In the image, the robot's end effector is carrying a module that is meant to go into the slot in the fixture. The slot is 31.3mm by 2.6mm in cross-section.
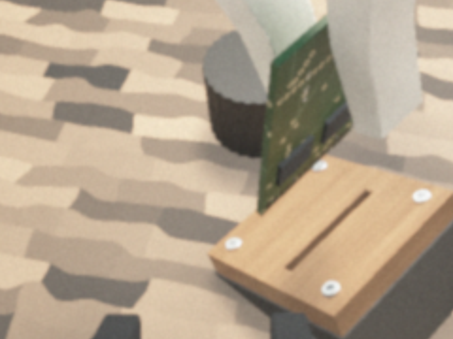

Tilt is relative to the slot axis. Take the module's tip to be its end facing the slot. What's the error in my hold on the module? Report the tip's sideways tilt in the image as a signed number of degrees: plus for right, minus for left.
-16°
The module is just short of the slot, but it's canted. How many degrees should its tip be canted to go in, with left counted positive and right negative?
-16°
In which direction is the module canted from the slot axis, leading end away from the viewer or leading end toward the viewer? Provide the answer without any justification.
away
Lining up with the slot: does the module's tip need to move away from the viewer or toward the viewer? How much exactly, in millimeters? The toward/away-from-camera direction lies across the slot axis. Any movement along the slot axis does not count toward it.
away, 7 mm
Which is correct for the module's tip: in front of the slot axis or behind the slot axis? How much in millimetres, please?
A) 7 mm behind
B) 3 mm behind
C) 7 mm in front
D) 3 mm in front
C
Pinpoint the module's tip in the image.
(304,170)
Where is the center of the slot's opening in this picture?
(328,228)
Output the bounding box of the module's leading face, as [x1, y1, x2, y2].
[255, 127, 350, 217]
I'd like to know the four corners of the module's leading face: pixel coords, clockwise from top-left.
(255,212), (345,127), (350,131), (261,217)
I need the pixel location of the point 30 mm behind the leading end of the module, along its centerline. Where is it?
(322,87)
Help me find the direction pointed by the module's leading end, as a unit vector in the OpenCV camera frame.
[-0.04, 0.39, 0.92]
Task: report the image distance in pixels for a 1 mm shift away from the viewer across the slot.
2.5
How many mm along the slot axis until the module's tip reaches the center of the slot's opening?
23 mm
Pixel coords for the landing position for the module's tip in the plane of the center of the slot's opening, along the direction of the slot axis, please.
(332,245)
